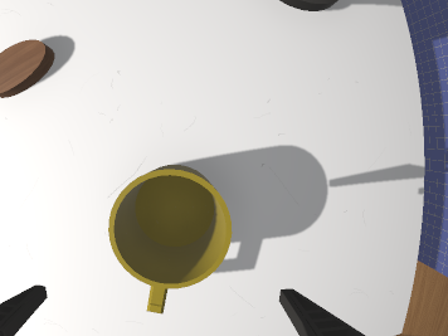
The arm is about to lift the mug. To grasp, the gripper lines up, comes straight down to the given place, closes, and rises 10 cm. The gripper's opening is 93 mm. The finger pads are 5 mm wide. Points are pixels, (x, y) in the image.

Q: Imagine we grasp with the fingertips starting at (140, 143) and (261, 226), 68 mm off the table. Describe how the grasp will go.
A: It slips out as the fingers close.
